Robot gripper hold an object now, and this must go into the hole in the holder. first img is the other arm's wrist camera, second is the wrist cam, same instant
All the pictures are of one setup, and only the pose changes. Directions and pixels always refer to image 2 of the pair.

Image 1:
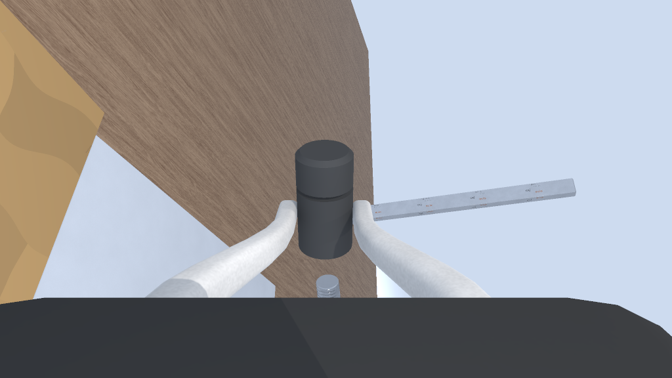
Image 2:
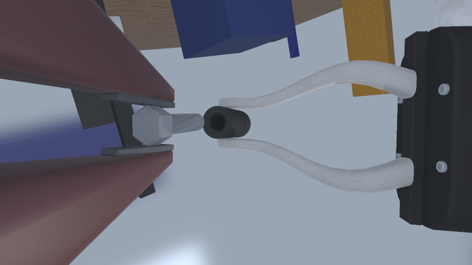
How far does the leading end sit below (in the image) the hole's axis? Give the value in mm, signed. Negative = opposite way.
1

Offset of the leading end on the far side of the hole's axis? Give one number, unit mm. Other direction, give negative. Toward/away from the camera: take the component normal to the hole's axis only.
2

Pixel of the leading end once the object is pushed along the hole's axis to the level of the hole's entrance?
[213, 123]

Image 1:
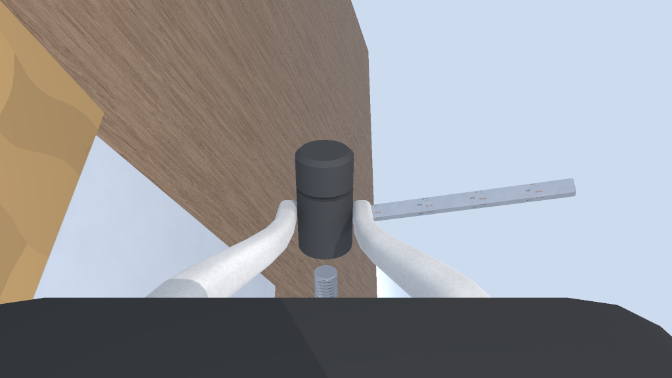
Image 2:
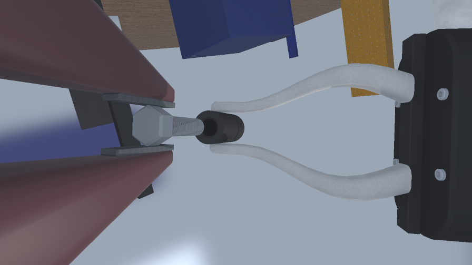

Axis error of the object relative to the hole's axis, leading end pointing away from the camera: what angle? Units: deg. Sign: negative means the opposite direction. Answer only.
0

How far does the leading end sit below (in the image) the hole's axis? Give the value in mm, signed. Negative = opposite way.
0

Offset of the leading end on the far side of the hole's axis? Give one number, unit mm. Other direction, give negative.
0

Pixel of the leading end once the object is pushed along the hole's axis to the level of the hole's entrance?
[208, 127]

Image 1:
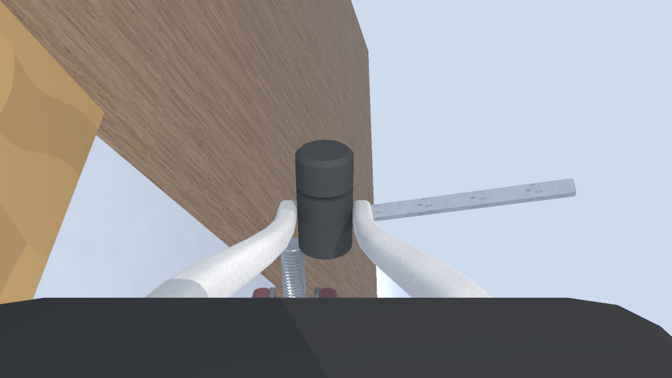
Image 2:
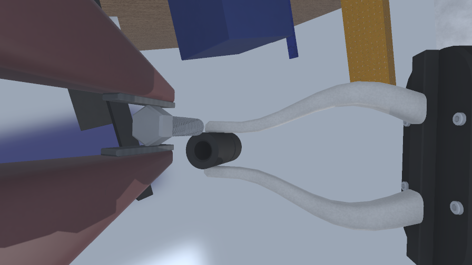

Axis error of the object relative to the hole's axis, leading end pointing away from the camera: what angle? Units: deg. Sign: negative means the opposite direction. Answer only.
0

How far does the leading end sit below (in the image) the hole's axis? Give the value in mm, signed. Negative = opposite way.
-11

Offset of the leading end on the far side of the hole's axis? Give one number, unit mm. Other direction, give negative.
1

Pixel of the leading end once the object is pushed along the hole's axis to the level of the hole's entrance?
[198, 127]

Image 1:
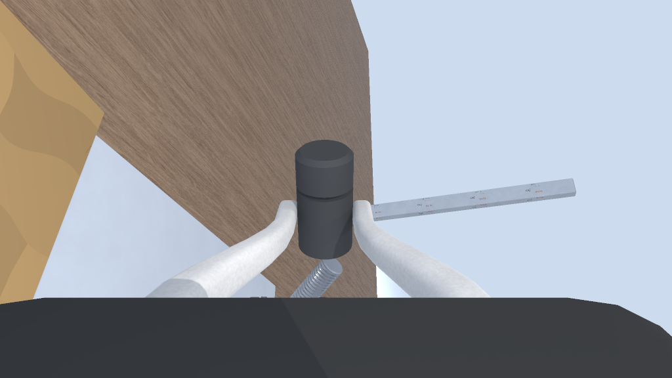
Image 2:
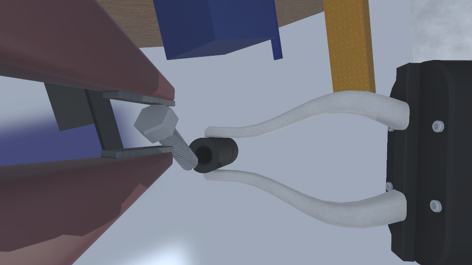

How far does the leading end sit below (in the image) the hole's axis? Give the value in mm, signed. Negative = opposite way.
2

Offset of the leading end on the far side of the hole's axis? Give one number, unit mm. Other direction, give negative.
2

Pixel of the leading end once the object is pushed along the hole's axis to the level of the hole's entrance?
[199, 160]
